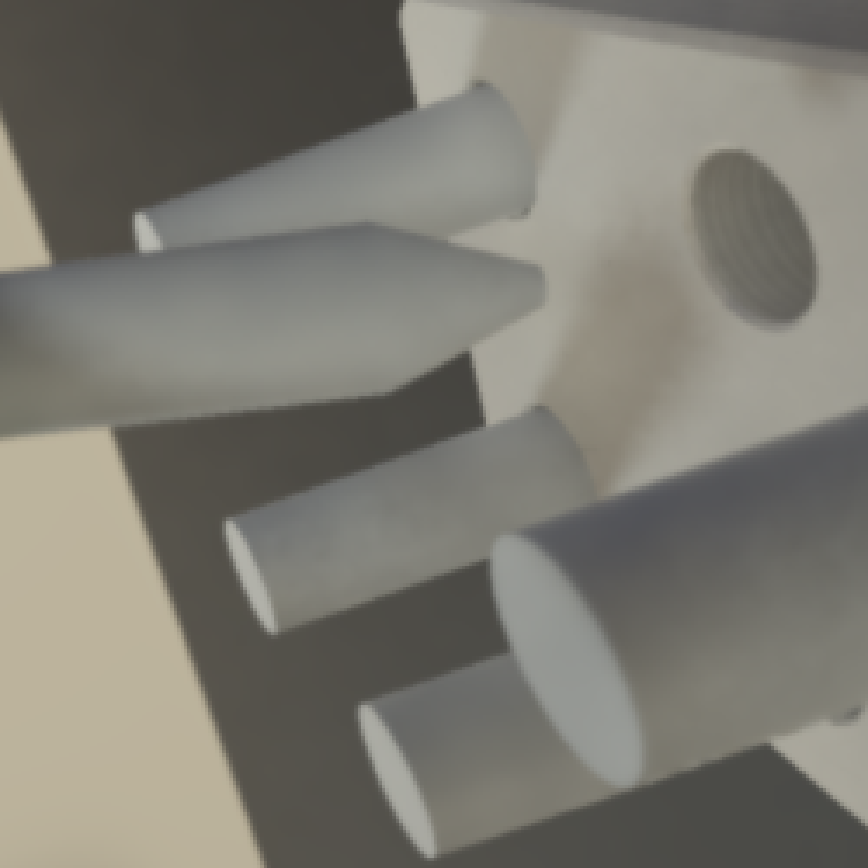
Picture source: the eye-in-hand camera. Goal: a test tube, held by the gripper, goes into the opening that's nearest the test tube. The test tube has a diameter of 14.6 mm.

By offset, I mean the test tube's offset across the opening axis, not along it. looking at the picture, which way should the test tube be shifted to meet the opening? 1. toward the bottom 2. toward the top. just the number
1
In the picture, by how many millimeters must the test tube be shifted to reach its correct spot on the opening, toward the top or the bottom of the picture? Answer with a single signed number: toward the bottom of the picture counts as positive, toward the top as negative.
+2 mm
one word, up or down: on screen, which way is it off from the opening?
up
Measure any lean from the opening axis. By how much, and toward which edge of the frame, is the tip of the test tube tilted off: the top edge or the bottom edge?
13° toward the bottom edge
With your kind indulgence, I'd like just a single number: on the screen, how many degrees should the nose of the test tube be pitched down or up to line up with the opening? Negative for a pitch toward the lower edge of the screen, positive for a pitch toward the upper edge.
+13°
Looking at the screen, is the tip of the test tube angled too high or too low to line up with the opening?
Too low
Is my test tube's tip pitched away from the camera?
No.
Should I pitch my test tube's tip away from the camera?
Yes.
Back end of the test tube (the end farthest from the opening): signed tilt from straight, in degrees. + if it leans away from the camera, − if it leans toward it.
3°
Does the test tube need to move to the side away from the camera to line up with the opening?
No
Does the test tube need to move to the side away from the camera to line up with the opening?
No
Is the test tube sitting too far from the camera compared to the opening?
Yes
